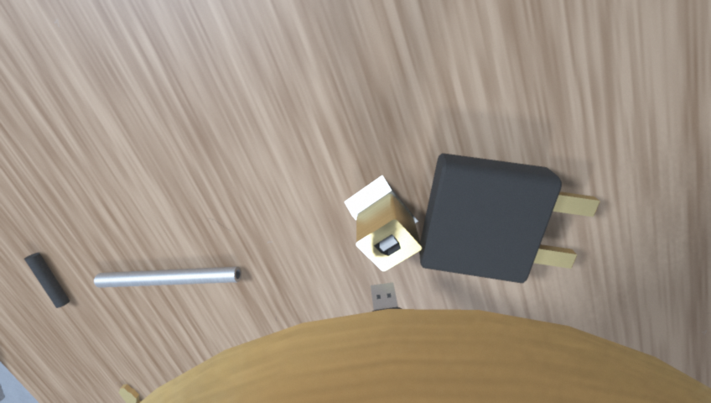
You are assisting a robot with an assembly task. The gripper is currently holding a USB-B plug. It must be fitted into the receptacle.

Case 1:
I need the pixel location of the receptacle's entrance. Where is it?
x=388, y=246
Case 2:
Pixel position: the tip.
x=382, y=290
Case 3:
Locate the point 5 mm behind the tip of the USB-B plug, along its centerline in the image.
x=384, y=301
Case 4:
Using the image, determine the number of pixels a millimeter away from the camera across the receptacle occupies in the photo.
2.2
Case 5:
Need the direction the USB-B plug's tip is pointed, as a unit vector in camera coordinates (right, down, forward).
[-0.06, -0.57, 0.82]
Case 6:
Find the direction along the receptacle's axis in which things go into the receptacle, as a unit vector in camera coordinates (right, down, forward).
[0.01, -0.52, 0.86]
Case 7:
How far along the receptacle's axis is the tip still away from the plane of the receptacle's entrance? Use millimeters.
11.1 mm
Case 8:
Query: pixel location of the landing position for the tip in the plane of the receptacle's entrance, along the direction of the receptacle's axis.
x=380, y=268
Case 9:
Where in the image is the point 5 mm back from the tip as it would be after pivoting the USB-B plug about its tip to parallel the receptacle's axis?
x=383, y=301
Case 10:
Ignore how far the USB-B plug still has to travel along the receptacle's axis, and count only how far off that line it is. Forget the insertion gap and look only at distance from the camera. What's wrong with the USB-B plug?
Too far from the camera.
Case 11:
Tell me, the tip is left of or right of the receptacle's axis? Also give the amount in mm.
Left, 3.9 mm
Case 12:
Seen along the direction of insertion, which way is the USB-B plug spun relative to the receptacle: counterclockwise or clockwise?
It's spun clockwise.
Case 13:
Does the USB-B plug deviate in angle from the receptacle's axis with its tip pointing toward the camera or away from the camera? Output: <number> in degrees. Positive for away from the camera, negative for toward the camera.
-4
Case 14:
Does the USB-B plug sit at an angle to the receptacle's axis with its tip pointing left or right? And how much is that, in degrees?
Left, 4°
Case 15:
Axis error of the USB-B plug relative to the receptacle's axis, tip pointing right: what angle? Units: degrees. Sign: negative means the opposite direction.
-4
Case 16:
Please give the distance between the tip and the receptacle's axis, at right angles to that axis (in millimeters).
11.2 mm
